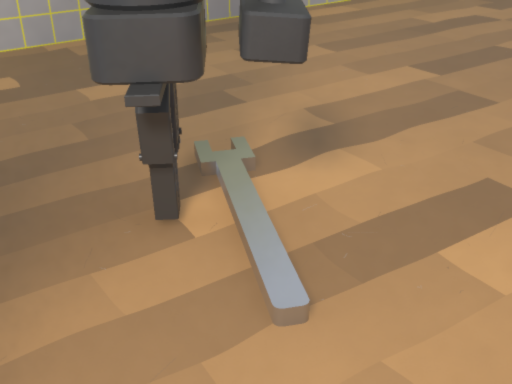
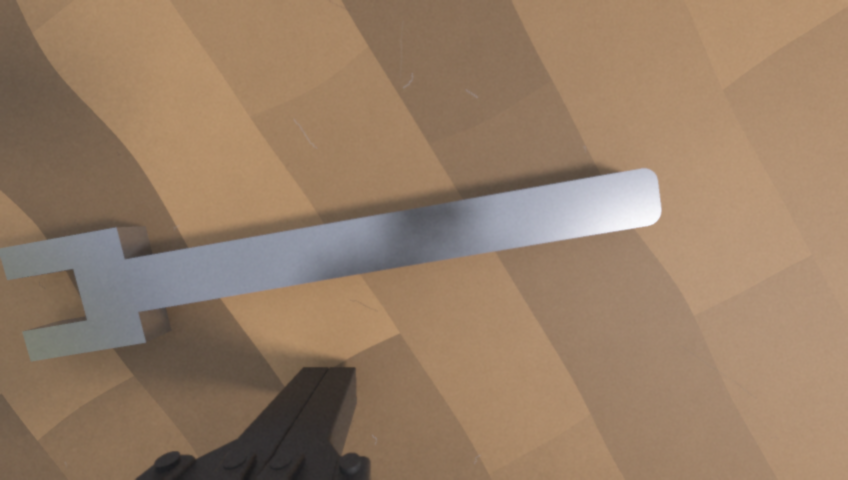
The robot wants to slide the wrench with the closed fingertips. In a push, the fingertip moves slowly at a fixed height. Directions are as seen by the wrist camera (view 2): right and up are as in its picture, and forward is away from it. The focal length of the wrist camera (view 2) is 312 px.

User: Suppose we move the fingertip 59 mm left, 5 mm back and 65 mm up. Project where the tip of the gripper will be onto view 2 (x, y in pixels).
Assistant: (160, 210)

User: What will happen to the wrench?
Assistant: It slides, and turns clockwise by about 20° (seen from above).
